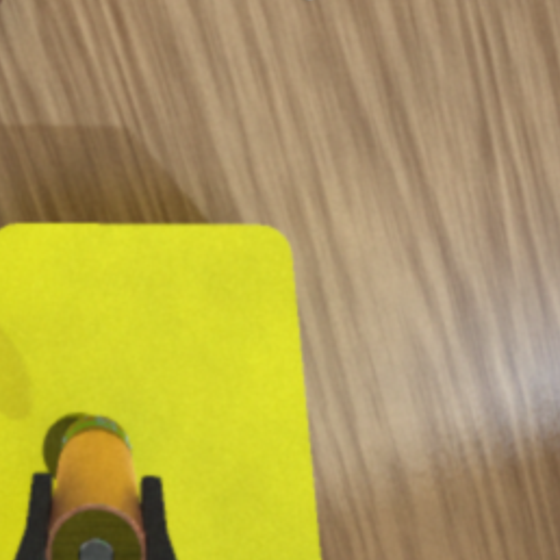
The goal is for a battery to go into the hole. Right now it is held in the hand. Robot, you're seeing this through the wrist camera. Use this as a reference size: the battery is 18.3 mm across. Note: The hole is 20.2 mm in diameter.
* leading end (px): [95, 449]
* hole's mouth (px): [79, 450]
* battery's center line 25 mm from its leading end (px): [96, 481]
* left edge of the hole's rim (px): [42, 450]
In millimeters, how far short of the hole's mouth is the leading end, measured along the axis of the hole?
Unclear from nearly end-on: probably 0 to 21 mm. A side view would help.
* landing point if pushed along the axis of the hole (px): [92, 449]
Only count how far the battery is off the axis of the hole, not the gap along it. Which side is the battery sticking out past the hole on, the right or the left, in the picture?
right
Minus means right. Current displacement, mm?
-3.7 mm
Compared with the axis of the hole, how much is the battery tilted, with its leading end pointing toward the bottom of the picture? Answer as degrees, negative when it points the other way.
-17
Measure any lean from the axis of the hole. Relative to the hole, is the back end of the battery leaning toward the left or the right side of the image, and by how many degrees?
Toward the left side, 5 degrees
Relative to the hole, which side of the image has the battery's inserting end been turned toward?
Right
